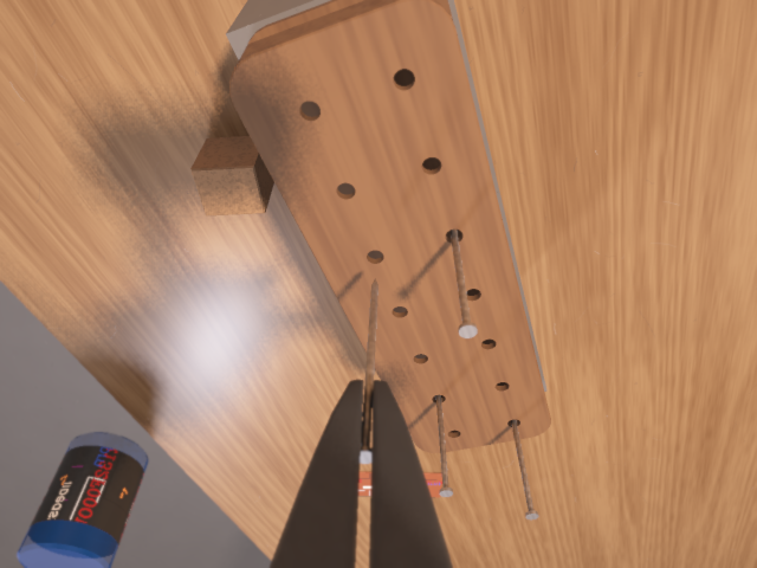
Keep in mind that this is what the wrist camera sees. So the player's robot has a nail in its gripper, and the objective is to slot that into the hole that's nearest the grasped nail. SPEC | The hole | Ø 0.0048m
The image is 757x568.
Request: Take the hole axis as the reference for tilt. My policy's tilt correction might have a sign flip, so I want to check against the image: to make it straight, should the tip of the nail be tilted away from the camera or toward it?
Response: The tip should be tilted toward the camera.
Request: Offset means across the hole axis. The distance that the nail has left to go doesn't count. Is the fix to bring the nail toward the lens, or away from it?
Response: Away from the lens, 1 mm.
